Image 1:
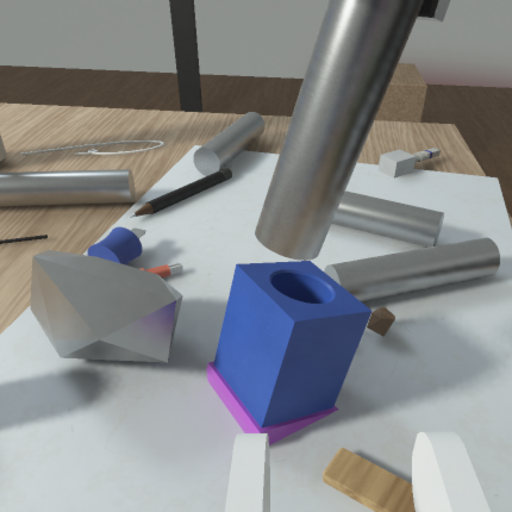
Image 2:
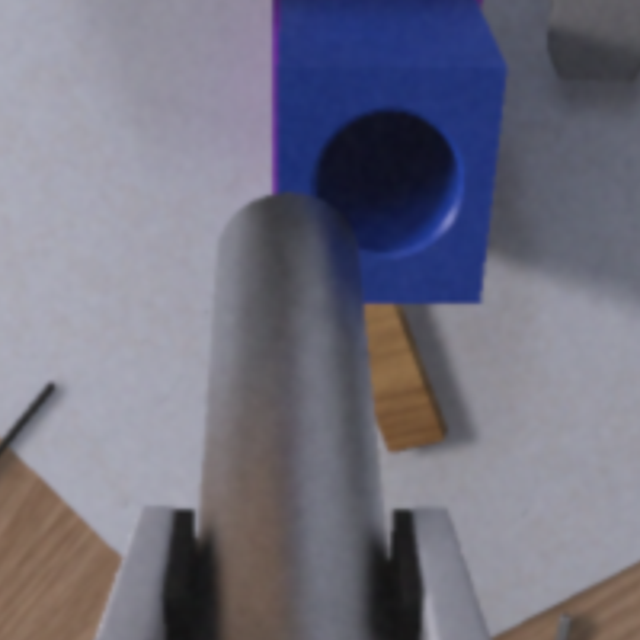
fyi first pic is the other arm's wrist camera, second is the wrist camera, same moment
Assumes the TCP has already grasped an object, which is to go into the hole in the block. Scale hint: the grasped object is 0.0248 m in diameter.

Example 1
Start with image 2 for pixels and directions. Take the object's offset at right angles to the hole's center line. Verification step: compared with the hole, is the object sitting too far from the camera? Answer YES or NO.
YES

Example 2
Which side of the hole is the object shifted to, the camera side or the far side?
The far side, 2.9 mm.

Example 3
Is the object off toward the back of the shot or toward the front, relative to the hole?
Toward the back

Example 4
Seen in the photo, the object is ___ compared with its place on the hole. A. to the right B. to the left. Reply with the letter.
B

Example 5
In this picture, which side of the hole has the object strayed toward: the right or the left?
It has strayed toward the left.

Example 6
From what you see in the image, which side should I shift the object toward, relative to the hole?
The right

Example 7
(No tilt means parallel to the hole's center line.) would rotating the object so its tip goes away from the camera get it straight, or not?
yes

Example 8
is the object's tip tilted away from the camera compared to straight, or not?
no
